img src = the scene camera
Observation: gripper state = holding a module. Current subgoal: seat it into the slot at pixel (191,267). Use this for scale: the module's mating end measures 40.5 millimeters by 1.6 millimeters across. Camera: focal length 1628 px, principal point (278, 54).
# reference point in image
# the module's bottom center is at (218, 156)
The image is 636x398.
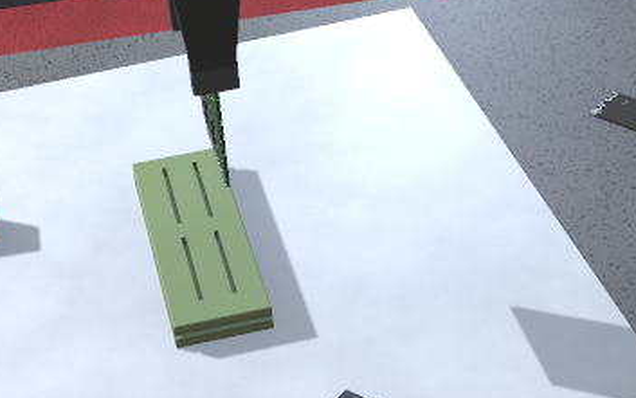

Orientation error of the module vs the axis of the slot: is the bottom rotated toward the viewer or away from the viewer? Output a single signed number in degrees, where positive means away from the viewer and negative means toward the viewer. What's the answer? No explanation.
0
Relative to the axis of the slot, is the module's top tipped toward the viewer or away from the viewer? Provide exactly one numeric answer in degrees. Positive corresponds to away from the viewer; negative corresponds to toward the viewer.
0
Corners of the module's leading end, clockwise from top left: (206, 128), (210, 128), (230, 186), (226, 187)
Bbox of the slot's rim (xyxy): [181, 236, 203, 300]
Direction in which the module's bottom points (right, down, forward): [0.08, 0.85, 0.52]
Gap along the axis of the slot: 52 mm
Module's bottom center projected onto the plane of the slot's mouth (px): (231, 264)
